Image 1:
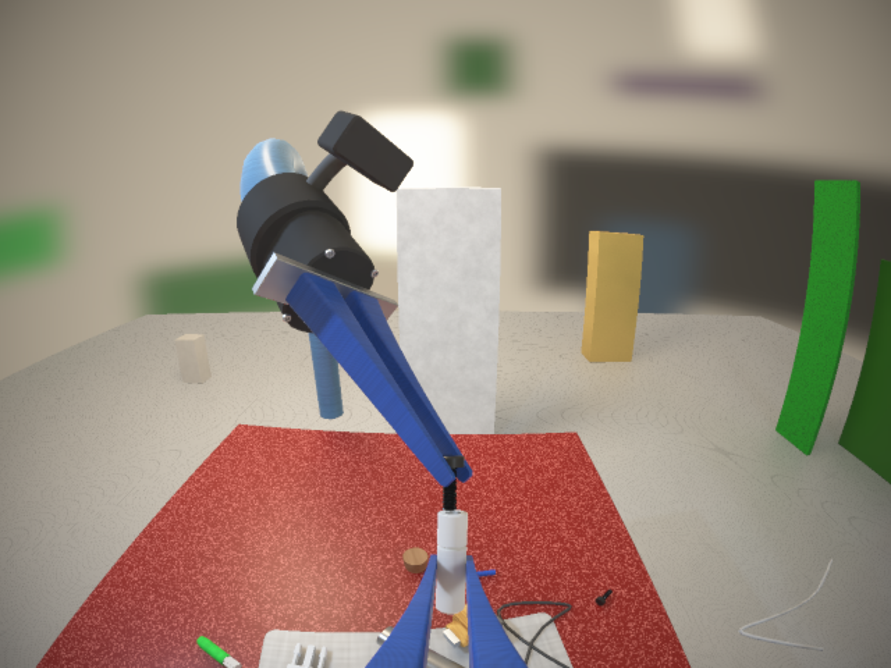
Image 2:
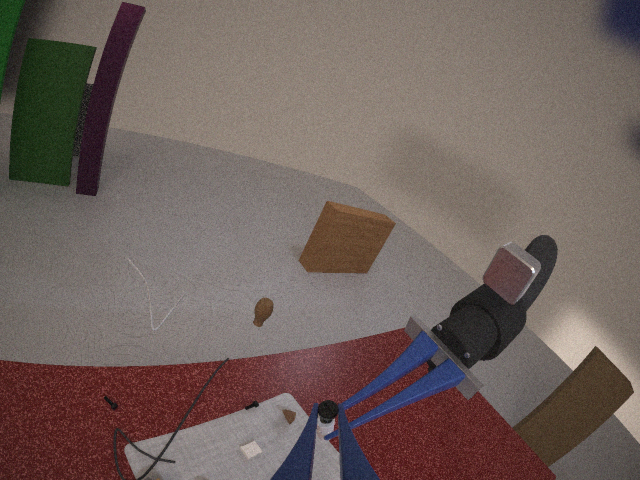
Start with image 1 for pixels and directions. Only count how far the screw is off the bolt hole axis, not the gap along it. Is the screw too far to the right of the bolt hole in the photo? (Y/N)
N
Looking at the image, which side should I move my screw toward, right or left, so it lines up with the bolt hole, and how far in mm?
Right, 1.4 mm
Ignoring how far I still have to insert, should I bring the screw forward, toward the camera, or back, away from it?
I should bring it back.
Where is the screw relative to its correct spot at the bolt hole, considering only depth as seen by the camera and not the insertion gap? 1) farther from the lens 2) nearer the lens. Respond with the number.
2
